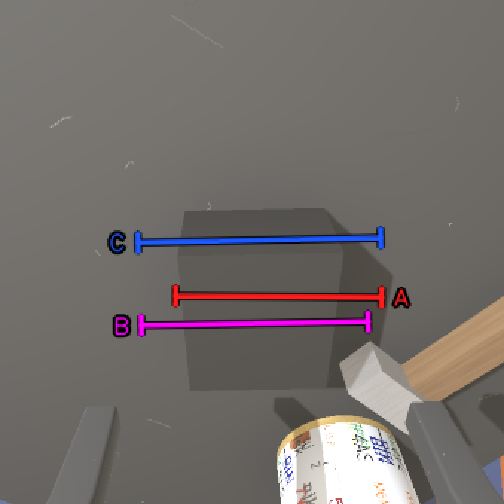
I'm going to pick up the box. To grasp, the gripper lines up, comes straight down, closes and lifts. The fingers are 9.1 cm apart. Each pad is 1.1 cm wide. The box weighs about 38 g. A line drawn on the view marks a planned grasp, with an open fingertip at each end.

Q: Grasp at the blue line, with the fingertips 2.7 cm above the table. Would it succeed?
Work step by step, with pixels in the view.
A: Open fingertips: (137, 242) and (380, 237)
Way in: clear.
The fingers overlap it by 0.9 cm from their tips.
Width at the pads: 5.9 cm
Once gripped, the pads press on it head-on.
Weight: about 38 g
Center of mass: (256, 300), 3.4 cm horizontally from the middle of where it's gripped
The pads can hold that.
Answer: Yes
